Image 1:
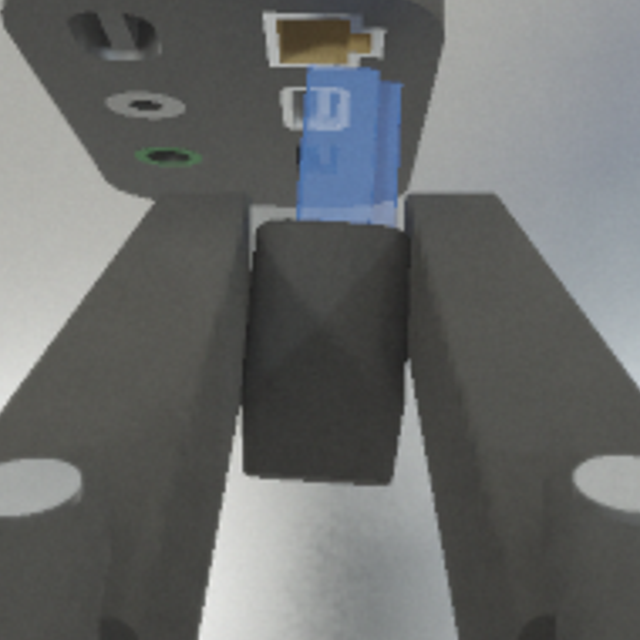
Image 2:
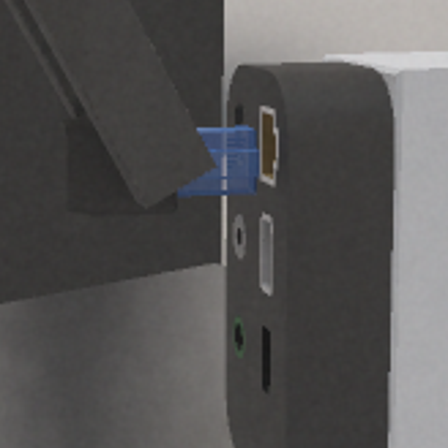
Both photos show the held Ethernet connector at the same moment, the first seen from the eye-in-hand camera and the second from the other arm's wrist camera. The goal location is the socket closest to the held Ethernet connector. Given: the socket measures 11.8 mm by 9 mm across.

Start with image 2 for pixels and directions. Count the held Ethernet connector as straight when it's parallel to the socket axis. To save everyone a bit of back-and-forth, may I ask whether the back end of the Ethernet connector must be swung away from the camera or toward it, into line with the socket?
Toward
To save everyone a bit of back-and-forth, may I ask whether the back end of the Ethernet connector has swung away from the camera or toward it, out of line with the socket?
Away
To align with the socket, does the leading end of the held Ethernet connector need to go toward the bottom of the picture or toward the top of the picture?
up
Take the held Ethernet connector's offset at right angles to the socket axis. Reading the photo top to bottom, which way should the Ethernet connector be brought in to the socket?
Toward the top
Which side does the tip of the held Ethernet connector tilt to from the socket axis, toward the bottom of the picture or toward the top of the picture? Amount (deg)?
0°
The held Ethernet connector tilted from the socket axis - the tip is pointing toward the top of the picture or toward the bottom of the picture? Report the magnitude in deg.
0°
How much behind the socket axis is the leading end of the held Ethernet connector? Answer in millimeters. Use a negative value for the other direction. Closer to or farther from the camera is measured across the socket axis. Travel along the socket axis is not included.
-2.6
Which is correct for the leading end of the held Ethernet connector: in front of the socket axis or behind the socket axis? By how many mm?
in front, 2.6 mm
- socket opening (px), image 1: (313, 41)
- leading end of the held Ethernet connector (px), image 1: (343, 86)
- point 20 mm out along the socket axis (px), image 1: (306, 251)
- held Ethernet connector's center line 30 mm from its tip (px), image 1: (322, 418)
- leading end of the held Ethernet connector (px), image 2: (252, 159)
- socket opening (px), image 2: (267, 145)
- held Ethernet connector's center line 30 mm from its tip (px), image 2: (89, 165)
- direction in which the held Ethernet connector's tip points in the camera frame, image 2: [0.99, -0.04, 0.10]
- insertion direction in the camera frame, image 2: [0.99, -0.04, 0.14]
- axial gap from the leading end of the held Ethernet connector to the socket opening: 3.7 mm
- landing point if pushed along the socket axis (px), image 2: (272, 159)
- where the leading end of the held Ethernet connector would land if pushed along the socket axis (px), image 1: (344, 51)
